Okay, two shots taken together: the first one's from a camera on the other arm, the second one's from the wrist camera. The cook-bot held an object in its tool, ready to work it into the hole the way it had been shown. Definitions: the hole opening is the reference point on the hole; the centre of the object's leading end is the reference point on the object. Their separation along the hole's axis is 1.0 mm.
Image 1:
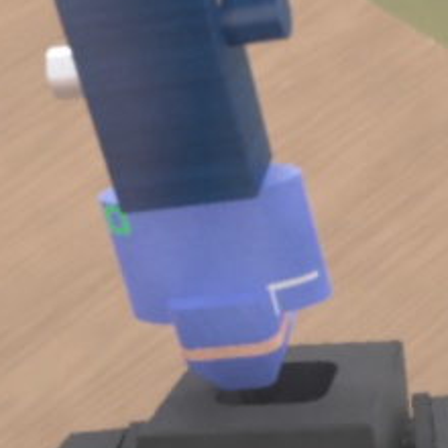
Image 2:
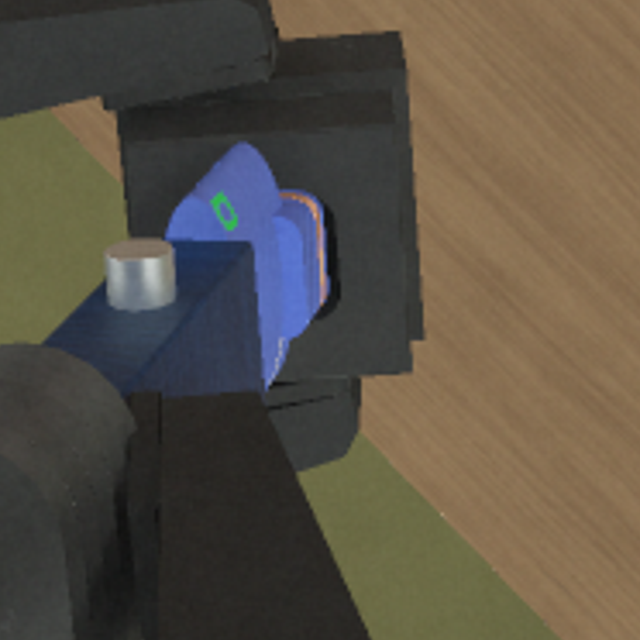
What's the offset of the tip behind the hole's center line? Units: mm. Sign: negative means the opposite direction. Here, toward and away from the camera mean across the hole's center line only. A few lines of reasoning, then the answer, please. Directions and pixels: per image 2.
Image 2: tip at (278, 232), hole at (270, 261)
Image 1: tip at (250, 371), hole at (277, 382)
Let g be the gap along the axis, d the offset away from image 2's camera, and s the offset to the right in image 2
s ≈ 0.6 mm
In image 2 it looks -2.4 mm out along the axis: 0.37 g + 0.93 d = -2.4
In image 1 it looks 1.5 mm out along the axis: 0.93 g - 0.12 d + 0.33 s = 1.5
Solving: g = 1.0 mm, d = -3.0 mm
Final answer: -3.0
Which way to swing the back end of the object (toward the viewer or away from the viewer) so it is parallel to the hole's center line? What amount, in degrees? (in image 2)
2 degrees away
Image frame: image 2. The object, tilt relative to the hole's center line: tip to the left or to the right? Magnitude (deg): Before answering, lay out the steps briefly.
Tip at (278, 232)
50 mm back along its center line: (77, 478)
If it were straight, that would be at (275, 517)
The difference has a component of 200.1 px to the left
At about 15.75 px/mm, that's 200.1 / 15.75 = 12.7 mm
Its back end leans asin(12.7 / 50) = 15° that way, so its tip points to the right
Final answer: 15 degrees right
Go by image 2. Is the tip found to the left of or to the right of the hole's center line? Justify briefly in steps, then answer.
Tip at (278, 232), hole at (270, 261)
Gap along the axis ≈ 1.0 mm
Pushed straight in, it lands at (278, 228)
Its miss has a component of 7.6 px to the right
Scale that way ≈ 11.79 px/mm
Offset = 7.6 / 11.79 = 0.6 mm
Final answer: right
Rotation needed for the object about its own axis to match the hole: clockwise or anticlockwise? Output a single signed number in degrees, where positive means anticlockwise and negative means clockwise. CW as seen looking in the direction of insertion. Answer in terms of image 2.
0
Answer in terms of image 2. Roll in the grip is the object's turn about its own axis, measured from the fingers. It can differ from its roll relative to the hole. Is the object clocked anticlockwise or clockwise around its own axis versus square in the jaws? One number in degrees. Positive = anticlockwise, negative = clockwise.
-1
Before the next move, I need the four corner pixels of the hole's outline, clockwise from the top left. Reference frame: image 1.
(236, 364), (342, 359), (323, 402), (208, 406)
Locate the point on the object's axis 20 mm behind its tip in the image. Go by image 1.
(203, 201)
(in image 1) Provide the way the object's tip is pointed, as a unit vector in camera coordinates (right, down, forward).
[0.19, 0.86, 0.47]
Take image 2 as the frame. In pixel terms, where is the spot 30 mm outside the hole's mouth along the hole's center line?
(267, 415)
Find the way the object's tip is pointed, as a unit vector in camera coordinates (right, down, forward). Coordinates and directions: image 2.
[0.30, -0.26, 0.92]
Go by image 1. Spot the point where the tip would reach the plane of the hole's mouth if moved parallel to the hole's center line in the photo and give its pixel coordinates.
(252, 380)
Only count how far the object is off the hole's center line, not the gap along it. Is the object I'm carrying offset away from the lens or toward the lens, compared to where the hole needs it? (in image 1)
It's offset away from the lens.
